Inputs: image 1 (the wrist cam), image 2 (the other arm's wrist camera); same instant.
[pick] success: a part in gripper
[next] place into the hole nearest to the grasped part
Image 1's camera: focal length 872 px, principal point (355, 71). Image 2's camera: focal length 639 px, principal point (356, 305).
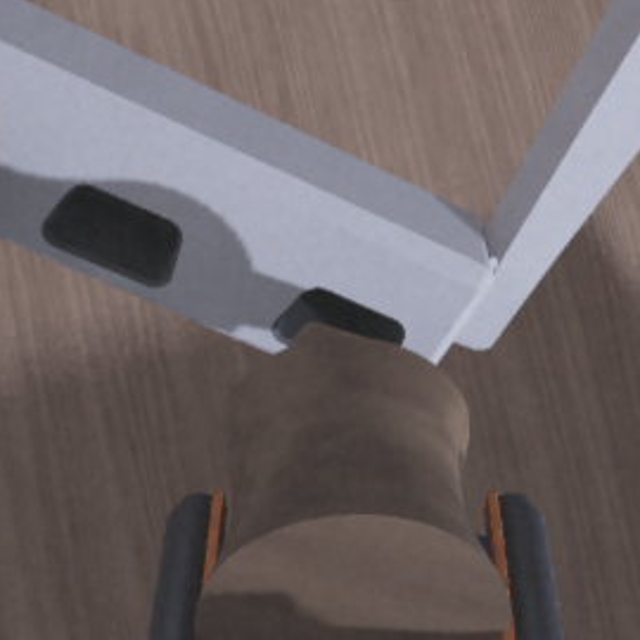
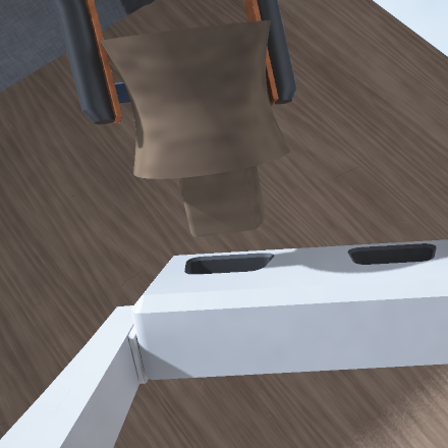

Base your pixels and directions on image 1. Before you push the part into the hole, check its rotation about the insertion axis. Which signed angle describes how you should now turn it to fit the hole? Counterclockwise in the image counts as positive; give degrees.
-4°
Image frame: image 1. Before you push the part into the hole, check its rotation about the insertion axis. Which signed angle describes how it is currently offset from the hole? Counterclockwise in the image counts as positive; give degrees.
+4°
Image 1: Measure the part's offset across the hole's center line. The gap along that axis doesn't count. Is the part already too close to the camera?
Yes
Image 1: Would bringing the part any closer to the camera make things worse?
Yes
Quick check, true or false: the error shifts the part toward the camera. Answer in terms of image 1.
True
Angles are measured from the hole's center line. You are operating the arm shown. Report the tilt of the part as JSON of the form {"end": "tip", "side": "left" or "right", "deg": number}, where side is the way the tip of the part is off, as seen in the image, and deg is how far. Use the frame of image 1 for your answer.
{"end": "tip", "side": "left", "deg": 3}
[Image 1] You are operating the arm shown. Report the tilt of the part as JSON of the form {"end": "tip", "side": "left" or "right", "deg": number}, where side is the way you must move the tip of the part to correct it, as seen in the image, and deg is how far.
{"end": "tip", "side": "right", "deg": 3}
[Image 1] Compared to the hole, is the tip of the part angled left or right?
Left.
